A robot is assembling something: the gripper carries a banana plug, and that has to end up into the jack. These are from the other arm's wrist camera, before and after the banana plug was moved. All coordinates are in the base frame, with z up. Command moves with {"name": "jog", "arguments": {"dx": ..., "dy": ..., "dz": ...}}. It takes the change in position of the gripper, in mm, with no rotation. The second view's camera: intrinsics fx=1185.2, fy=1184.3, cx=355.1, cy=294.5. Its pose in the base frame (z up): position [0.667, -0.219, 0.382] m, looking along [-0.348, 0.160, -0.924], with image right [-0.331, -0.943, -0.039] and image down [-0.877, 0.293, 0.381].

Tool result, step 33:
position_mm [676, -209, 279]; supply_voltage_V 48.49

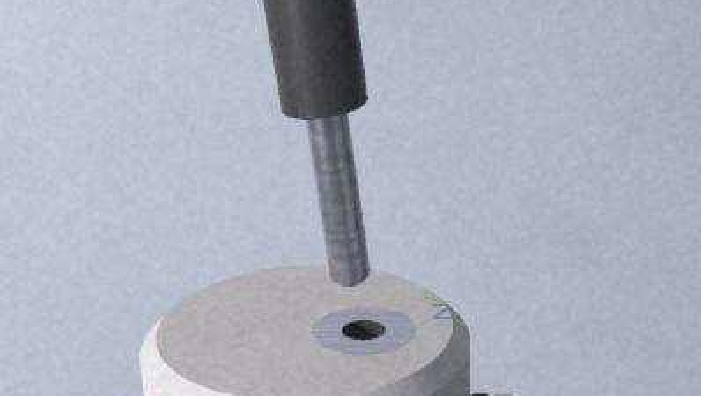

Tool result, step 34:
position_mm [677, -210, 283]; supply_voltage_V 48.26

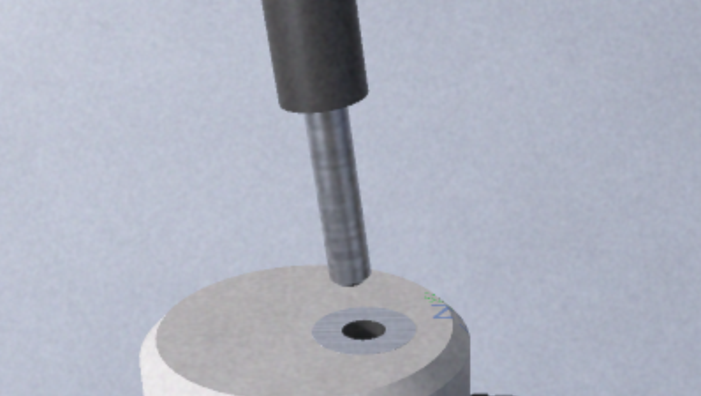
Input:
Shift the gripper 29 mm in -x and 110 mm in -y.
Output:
{"name": "jog", "arguments": {"dx": -29, "dy": -110, "dz": 0}}
